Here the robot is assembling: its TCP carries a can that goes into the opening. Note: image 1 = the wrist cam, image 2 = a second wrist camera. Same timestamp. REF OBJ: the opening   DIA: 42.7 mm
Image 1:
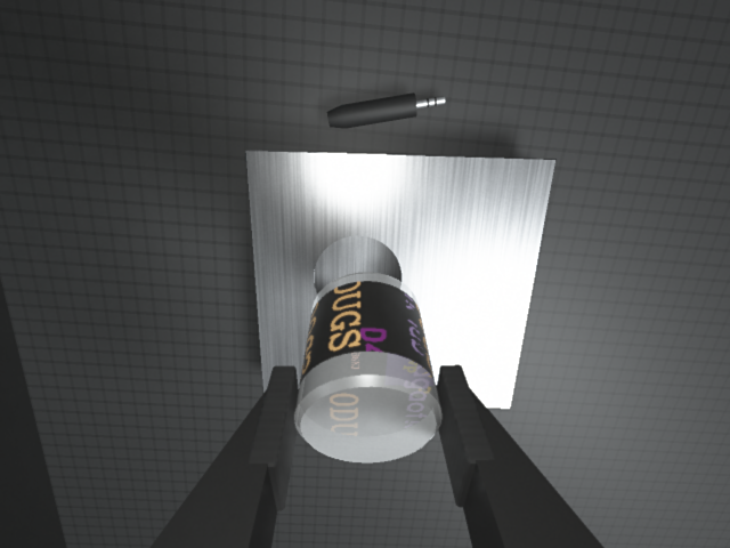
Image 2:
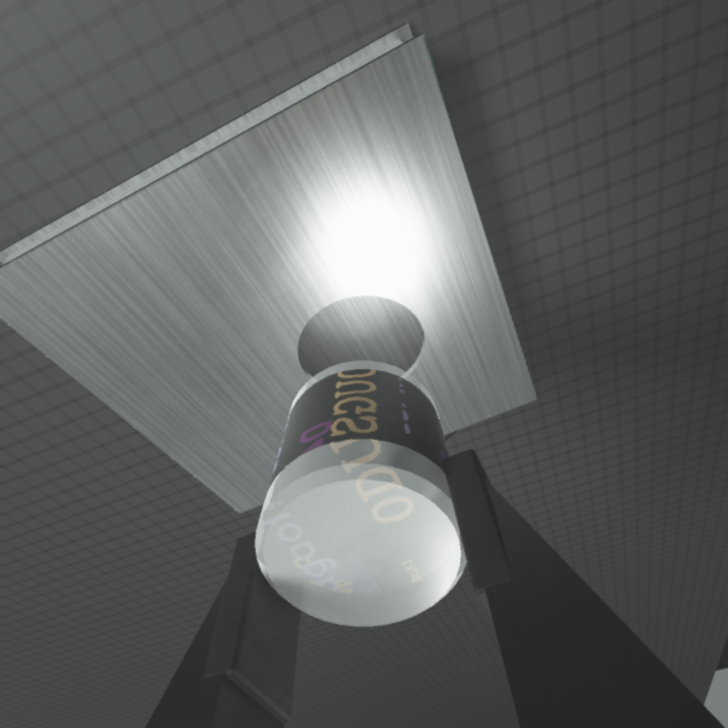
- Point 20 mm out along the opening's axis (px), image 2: (369, 390)
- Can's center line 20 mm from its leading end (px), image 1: (366, 351)
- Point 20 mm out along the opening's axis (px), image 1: (358, 294)
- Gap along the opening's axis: 34.2 mm
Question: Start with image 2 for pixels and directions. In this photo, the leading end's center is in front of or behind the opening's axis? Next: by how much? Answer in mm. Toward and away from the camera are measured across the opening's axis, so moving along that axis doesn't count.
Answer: 1.0 mm in front
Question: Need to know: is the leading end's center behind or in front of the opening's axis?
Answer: In front
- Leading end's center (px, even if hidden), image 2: (363, 425)
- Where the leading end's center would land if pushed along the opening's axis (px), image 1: (363, 283)
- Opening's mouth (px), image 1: (357, 279)
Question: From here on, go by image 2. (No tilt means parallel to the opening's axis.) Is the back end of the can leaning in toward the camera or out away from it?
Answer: toward
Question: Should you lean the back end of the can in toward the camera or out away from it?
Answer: away
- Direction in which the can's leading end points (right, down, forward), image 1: [-0.01, -0.58, 0.81]
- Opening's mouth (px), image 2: (361, 349)
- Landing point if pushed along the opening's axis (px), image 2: (351, 348)
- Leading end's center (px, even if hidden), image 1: (365, 312)
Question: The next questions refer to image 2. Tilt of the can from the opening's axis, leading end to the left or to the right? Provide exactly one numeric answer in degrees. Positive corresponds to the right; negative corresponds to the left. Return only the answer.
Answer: 4.9
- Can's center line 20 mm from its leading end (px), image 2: (363, 468)
